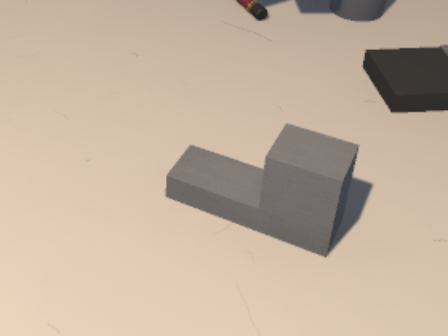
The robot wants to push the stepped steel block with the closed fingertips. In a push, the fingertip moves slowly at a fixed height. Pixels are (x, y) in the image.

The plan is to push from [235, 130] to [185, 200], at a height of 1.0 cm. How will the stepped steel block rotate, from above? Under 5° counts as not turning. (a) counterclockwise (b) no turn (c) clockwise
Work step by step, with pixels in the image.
In the image, it goes mostly down.
The center of mass is at [278, 188]. Projected to the push's height, it's at [276, 199].
The push's line passes left of the center of mass.
Pushing down, left of the center of mass, turns it counterclockwise.
Answer: a
